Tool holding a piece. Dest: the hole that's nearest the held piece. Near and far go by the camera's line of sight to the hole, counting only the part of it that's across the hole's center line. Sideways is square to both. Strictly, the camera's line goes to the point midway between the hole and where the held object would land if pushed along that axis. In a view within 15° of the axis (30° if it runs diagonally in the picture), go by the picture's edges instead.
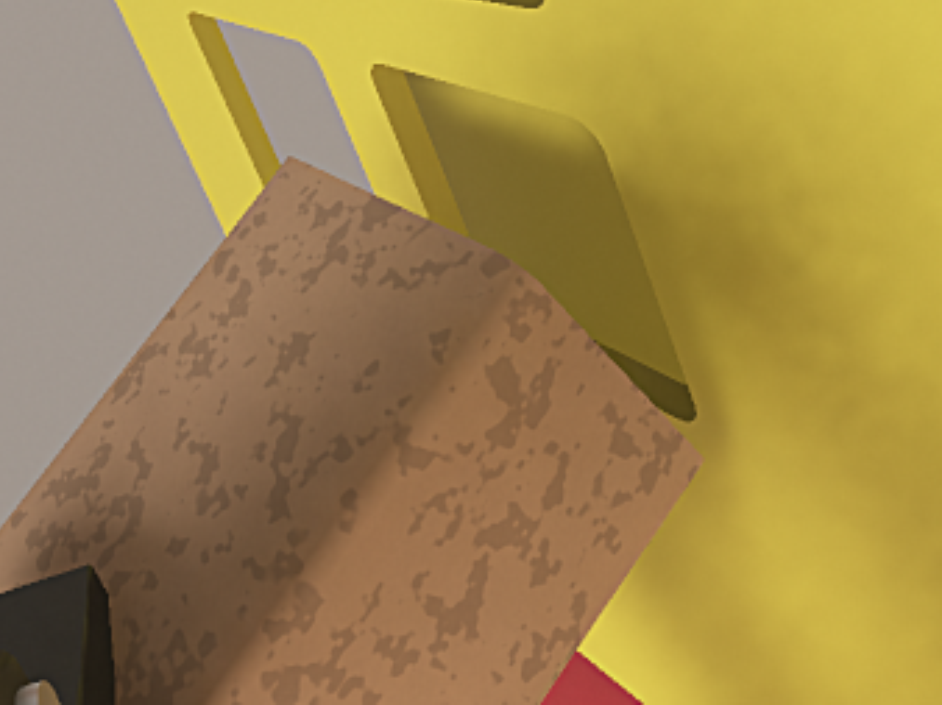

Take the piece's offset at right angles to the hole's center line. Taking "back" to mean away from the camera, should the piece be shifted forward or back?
back

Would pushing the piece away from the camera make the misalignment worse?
No

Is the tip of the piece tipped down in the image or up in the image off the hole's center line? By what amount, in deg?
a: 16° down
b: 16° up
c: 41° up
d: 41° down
b

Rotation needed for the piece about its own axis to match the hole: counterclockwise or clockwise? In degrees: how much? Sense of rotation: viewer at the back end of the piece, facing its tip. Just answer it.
counterclockwise, 3°

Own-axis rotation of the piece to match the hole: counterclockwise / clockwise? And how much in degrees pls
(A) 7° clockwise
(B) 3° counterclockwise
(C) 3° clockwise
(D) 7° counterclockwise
B

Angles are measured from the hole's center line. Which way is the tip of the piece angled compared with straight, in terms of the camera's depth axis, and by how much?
Toward the camera, 13°

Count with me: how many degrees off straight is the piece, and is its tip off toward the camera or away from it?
13 degrees, toward the camera.

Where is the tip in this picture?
(482, 299)

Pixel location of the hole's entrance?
(519, 230)

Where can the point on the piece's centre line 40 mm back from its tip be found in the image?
(240, 632)

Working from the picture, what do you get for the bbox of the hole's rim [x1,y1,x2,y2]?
[363, 58, 704, 433]

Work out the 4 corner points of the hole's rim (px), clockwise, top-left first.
(363, 58), (594, 122), (704, 433), (465, 307)

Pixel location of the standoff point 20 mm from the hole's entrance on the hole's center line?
(376, 333)

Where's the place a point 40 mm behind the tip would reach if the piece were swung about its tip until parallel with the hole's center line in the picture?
(158, 538)

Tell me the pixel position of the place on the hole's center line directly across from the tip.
(447, 282)

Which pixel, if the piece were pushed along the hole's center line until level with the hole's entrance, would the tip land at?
(557, 244)

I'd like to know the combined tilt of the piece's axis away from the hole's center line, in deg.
21°

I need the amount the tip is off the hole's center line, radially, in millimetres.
5.7 mm
